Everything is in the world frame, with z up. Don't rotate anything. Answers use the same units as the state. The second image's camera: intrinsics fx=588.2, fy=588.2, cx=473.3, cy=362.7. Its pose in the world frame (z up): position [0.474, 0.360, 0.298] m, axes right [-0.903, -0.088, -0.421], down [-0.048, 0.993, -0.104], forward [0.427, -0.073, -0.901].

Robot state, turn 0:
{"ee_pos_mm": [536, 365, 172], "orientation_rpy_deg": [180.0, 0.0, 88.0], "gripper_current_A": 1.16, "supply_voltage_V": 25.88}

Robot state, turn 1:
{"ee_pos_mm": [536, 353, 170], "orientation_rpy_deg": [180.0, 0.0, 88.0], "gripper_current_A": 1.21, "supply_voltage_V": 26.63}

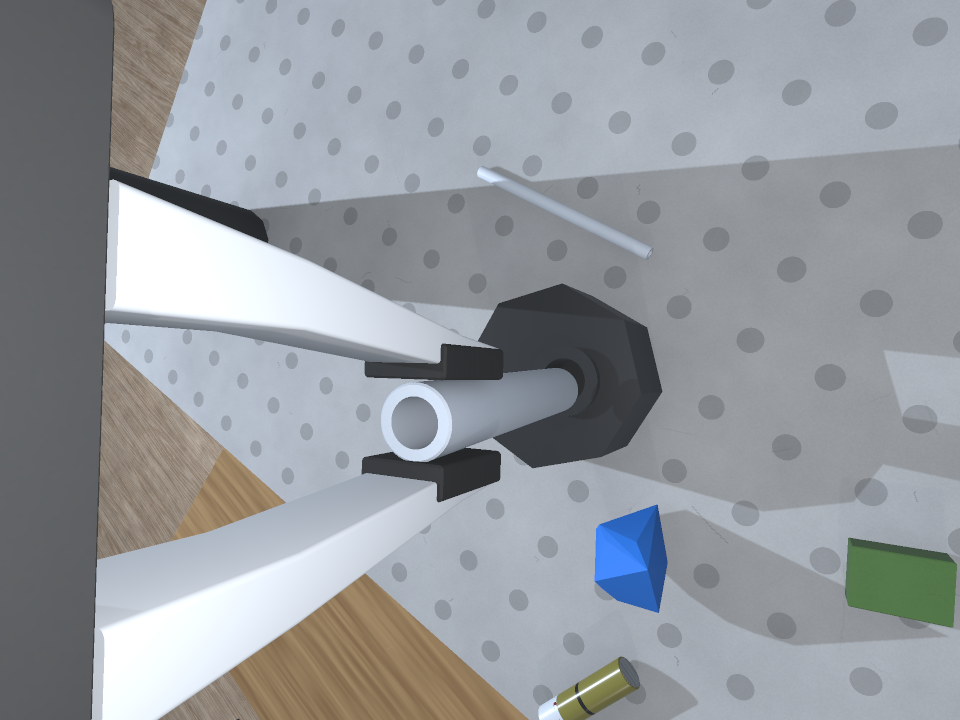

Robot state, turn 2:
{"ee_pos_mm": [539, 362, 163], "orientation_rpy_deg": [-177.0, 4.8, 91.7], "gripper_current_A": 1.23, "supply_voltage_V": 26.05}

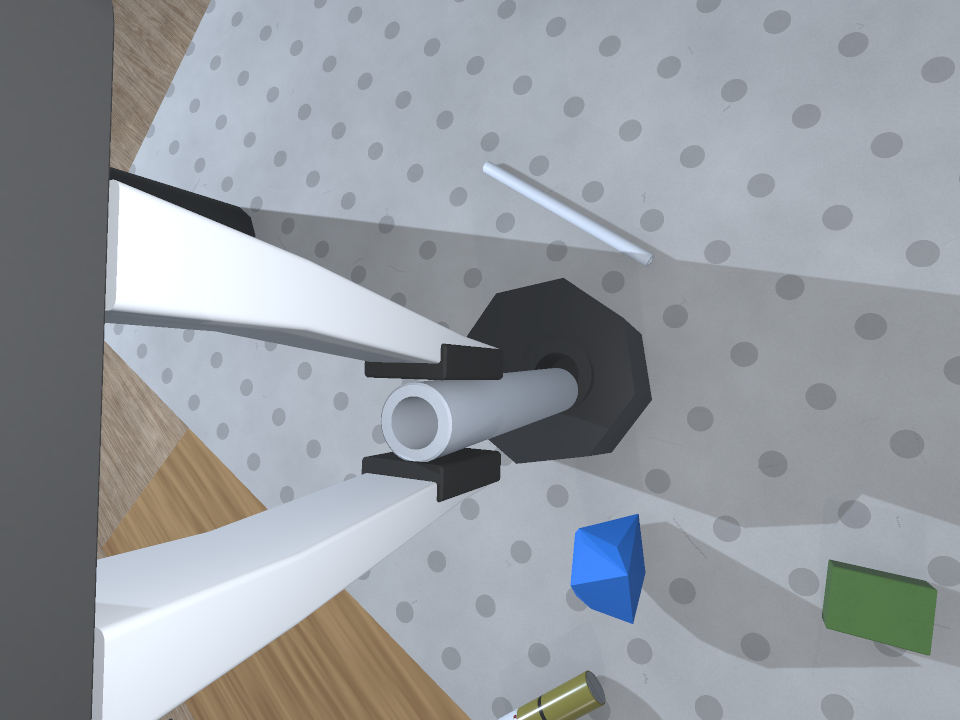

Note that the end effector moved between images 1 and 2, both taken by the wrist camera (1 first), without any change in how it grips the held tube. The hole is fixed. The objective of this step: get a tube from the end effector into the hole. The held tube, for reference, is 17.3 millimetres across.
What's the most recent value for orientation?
[-177.0, 4.8, 91.7]
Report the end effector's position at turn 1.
[536, 353, 170]
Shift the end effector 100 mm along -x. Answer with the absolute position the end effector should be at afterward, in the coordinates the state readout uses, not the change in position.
[439, 362, 163]
